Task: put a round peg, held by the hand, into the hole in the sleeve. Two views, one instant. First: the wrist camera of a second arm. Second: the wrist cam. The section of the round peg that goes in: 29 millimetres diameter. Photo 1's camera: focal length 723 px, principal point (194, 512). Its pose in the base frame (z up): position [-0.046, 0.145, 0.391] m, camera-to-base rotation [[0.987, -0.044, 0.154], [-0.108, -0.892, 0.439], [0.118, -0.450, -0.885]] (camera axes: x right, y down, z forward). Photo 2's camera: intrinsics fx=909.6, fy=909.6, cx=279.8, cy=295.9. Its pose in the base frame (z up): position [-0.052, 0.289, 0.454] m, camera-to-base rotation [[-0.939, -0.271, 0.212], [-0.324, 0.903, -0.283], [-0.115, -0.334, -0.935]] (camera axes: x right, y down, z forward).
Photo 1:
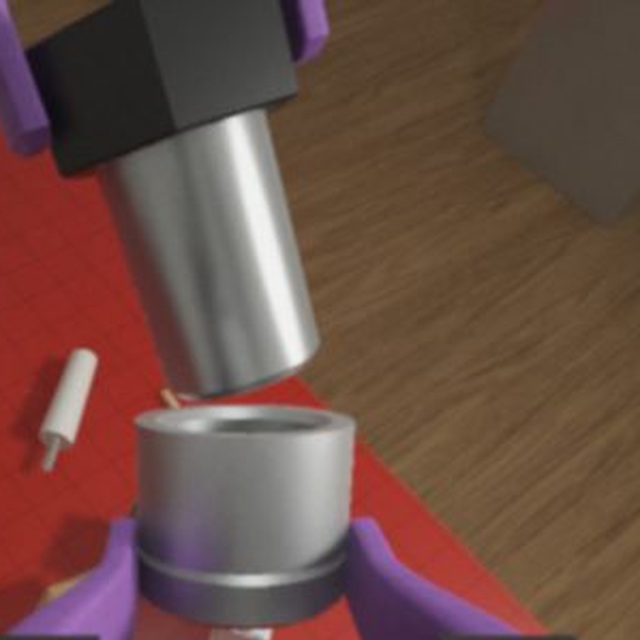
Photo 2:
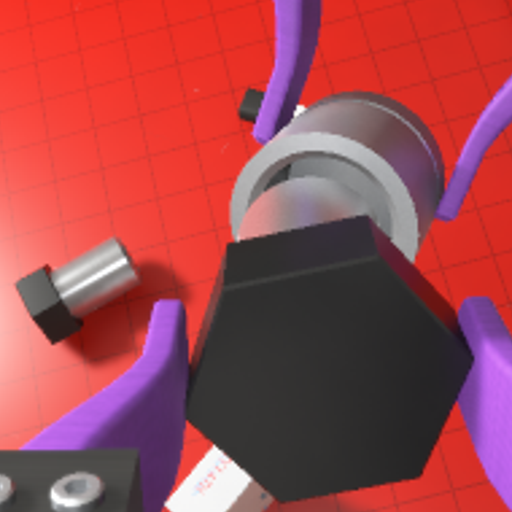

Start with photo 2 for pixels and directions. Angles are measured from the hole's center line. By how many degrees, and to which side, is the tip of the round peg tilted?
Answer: 19° to the left
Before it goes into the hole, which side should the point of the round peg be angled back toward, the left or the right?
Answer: It should be angled back toward the right.
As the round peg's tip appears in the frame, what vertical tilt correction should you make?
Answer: Tip tilted up
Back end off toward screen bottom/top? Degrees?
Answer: Toward screen top, 3°
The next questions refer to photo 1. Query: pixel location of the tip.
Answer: (244, 373)
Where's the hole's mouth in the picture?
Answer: (243, 418)
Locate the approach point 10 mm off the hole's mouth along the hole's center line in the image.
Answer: (244, 364)
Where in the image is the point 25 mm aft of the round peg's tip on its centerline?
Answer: (205, 236)
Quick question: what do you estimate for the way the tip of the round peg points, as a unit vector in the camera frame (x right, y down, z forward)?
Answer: [0.30, 0.87, 0.40]
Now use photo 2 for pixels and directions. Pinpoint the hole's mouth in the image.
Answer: (321, 227)
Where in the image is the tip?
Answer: (309, 243)
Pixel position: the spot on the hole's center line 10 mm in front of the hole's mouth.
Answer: (307, 246)
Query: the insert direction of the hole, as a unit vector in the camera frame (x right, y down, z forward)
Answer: [0.32, -0.44, 0.84]
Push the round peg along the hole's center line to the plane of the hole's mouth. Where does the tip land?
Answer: (320, 227)
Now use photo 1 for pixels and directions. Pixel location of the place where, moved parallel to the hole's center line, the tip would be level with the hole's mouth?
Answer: (244, 418)
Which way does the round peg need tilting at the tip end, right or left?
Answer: Left
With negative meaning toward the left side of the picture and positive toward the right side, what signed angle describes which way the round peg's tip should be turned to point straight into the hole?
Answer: -17°
